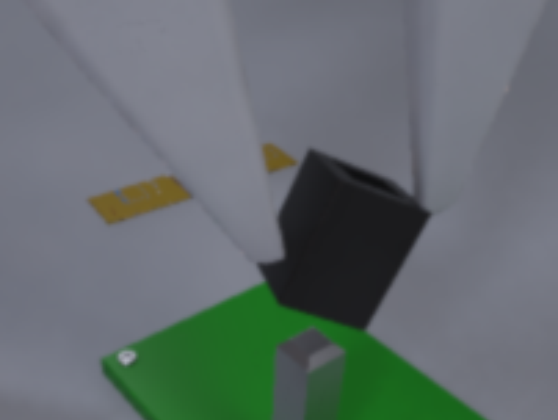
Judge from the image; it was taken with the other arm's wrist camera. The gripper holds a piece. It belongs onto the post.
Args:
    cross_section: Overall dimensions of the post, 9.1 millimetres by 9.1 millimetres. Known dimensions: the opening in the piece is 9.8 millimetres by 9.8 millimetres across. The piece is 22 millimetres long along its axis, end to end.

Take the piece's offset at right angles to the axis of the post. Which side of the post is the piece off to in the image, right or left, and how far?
Left, 1.2 mm

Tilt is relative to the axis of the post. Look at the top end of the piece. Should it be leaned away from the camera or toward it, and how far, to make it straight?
Toward the camera, 19 degrees

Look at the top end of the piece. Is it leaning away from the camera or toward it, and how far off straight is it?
Away from the camera, 19 degrees

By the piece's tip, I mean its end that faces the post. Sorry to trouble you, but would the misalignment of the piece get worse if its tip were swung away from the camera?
No

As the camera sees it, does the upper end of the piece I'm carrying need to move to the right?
No

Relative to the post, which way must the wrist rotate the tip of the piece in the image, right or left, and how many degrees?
Right, 21 degrees

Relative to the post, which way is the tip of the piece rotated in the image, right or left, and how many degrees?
Left, 21 degrees

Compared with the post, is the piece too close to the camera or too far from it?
Too close
